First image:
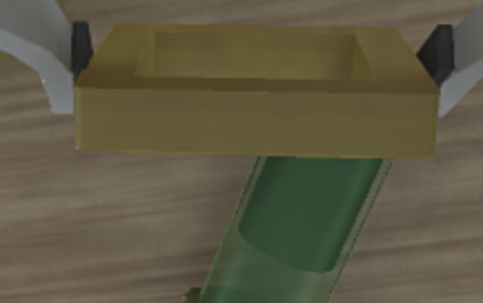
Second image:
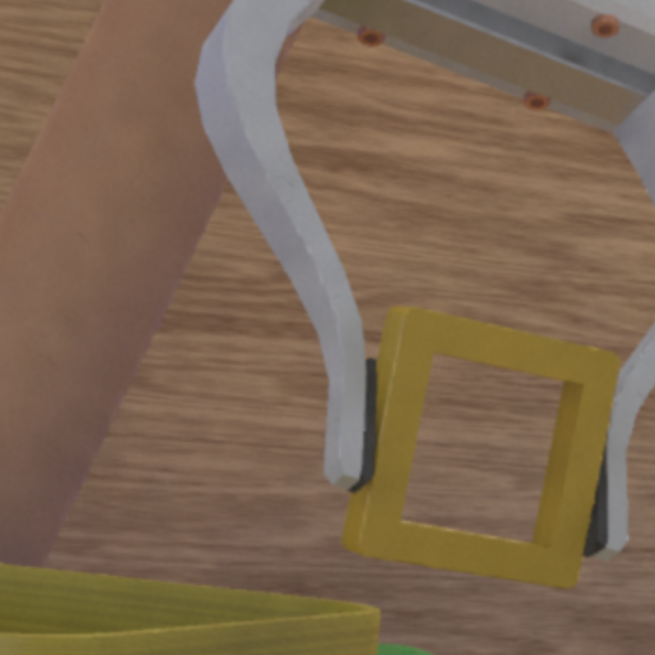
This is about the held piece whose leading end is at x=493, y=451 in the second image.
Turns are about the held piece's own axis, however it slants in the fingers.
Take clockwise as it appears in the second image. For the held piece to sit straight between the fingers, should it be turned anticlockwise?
No

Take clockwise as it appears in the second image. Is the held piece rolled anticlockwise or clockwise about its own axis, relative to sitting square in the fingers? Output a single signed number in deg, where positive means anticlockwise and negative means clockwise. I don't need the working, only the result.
5

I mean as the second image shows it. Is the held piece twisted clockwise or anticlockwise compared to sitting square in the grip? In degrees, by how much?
5° anticlockwise
